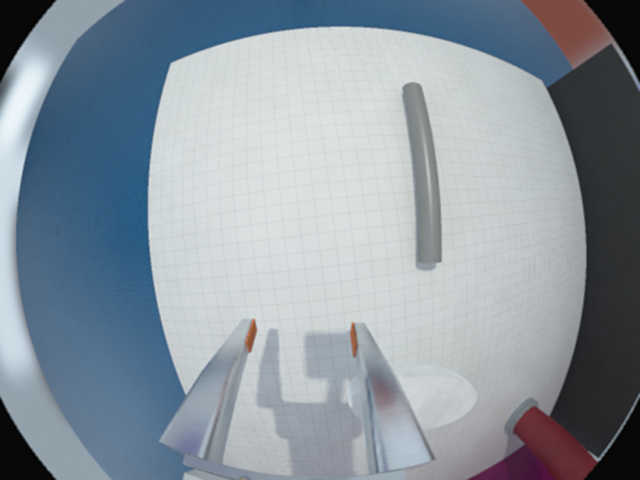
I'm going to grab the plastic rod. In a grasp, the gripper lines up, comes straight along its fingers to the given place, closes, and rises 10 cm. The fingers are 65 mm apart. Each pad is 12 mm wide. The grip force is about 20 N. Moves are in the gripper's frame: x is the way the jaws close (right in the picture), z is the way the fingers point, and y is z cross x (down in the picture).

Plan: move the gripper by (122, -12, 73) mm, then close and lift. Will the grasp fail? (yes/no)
no
